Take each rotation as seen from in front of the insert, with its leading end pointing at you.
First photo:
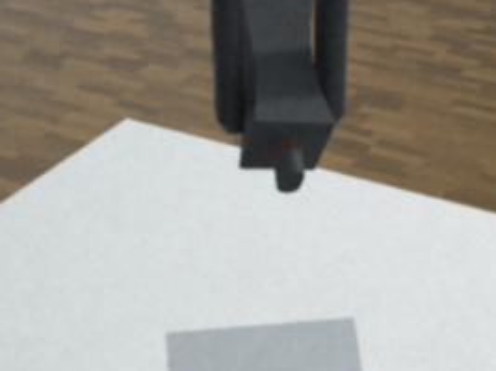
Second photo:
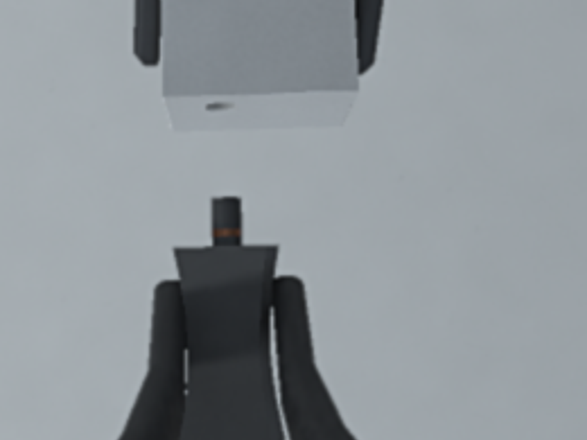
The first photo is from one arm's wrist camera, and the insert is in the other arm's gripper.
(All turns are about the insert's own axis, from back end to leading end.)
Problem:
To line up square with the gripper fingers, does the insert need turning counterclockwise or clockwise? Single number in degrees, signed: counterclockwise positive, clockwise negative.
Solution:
10
